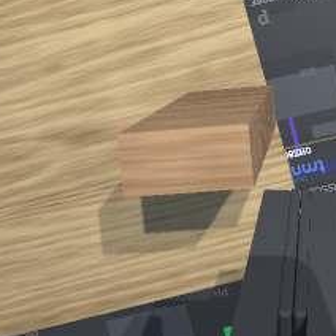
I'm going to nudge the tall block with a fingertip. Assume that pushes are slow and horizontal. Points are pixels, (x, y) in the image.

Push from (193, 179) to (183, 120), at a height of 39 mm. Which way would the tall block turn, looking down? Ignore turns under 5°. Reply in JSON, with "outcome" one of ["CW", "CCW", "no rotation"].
{"outcome": "CW"}
